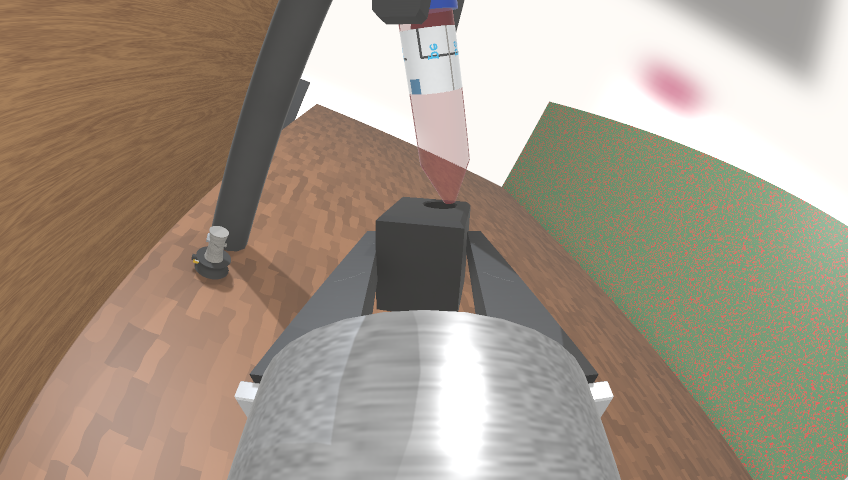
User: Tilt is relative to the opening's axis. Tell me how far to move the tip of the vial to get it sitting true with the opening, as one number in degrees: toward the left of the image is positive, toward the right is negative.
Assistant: 9°
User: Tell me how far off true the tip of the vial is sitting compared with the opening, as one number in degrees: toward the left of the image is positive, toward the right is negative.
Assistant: -9°
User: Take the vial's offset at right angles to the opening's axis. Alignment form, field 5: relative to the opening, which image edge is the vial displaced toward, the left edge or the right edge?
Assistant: Right edge
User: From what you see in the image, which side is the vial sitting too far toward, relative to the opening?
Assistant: The right
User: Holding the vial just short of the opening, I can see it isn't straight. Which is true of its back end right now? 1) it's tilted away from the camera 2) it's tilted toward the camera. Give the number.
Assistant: 2
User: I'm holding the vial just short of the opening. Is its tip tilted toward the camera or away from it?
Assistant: Away from the camera.
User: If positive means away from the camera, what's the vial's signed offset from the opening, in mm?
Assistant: -52.6 mm
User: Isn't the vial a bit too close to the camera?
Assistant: Yes
